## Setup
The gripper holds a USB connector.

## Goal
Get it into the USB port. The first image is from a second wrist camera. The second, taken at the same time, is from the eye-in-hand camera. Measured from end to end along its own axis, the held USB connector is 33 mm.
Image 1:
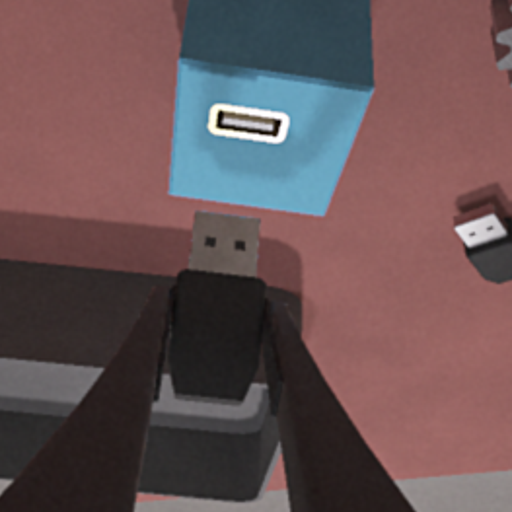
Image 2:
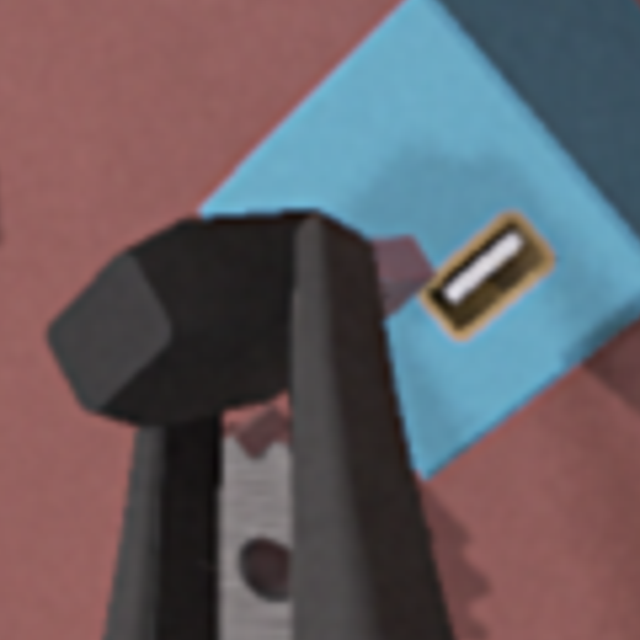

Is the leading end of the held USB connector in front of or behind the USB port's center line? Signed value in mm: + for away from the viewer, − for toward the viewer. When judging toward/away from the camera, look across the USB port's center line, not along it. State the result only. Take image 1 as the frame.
4
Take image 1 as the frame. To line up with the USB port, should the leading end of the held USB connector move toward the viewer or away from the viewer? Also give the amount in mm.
4 mm toward
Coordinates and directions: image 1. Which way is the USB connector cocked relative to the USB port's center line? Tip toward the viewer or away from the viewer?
toward
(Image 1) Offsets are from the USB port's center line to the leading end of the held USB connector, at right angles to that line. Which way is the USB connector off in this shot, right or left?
It's off to the left.
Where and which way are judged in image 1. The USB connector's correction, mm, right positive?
2 mm
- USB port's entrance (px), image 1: (248, 123)
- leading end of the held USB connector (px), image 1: (226, 218)
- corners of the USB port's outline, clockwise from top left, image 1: (217, 108), (283, 118), (278, 138), (214, 129)
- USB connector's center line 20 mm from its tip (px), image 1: (216, 324)
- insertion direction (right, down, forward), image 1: [0.08, -0.86, 0.50]
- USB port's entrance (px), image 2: (485, 276)
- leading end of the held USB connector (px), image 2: (382, 293)
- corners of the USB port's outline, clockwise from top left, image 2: (425, 293), (513, 217), (548, 259), (459, 334)
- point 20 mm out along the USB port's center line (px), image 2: (399, 346)
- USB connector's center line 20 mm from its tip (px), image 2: (228, 315)
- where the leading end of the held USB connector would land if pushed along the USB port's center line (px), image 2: (470, 228)
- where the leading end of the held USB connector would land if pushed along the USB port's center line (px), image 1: (234, 139)
